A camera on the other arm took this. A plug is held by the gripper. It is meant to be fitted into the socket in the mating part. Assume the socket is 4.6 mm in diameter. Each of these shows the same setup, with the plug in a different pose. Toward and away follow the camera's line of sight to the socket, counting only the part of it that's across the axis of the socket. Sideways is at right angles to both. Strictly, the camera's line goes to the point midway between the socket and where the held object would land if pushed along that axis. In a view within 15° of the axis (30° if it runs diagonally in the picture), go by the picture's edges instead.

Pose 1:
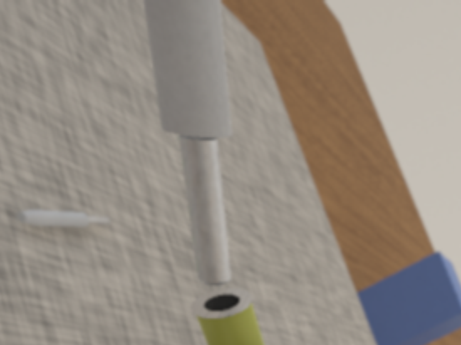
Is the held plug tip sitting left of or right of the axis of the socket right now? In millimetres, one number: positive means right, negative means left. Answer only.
0.0
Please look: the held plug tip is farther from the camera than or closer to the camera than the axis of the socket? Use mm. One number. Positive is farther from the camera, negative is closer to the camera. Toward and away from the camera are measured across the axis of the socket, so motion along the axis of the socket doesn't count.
0.1
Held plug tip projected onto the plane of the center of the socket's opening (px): x=222, y=302

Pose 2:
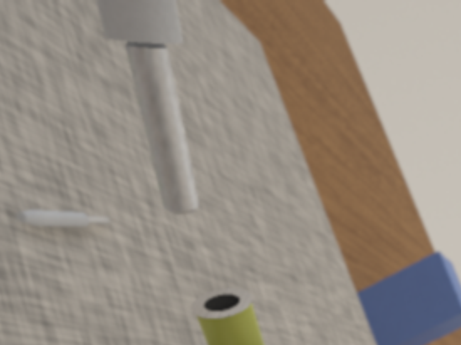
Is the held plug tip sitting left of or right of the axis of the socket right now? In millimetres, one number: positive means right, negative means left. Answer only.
-0.8
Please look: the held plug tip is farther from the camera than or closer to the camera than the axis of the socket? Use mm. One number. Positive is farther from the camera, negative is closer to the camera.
2.8
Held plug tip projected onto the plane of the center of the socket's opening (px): x=212, y=294

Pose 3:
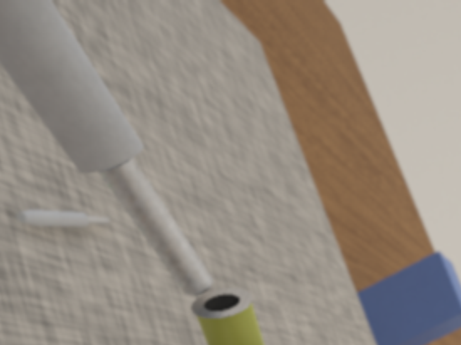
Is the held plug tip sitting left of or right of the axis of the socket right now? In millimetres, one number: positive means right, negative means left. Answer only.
-1.9
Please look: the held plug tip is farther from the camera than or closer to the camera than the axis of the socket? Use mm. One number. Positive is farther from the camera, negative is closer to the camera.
2.6
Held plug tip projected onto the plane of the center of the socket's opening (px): x=204, y=297

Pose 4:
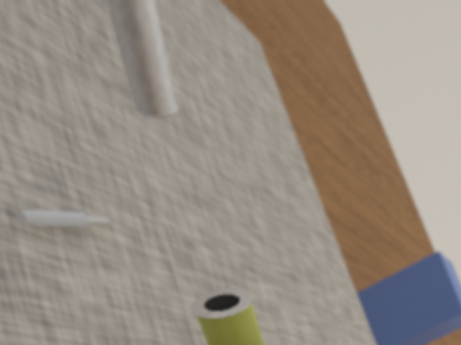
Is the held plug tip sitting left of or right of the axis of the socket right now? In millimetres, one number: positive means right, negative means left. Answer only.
0.1
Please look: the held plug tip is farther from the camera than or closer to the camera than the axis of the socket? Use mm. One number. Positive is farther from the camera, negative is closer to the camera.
-1.5
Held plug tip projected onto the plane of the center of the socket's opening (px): x=225, y=308

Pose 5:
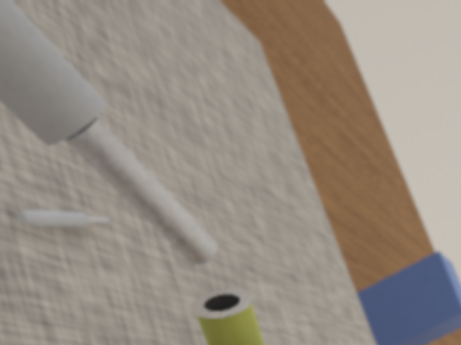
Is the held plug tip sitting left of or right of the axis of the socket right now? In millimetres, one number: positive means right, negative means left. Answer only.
0.2
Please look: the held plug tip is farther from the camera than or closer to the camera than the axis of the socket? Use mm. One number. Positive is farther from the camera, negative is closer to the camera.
-1.4
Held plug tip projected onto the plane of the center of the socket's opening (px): x=225, y=307

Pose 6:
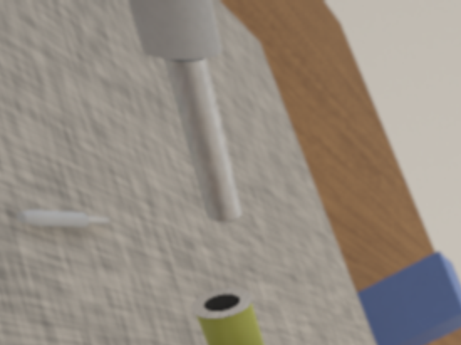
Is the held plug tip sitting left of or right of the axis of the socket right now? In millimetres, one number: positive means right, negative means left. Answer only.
3.5
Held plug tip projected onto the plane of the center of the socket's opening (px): x=251, y=300

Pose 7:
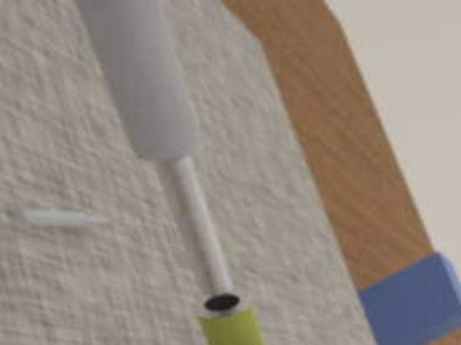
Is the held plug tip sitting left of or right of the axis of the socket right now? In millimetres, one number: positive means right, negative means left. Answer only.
0.0
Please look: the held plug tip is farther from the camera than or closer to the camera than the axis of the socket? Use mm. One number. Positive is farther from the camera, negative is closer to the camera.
0.0
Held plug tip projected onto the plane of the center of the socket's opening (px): x=222, y=302
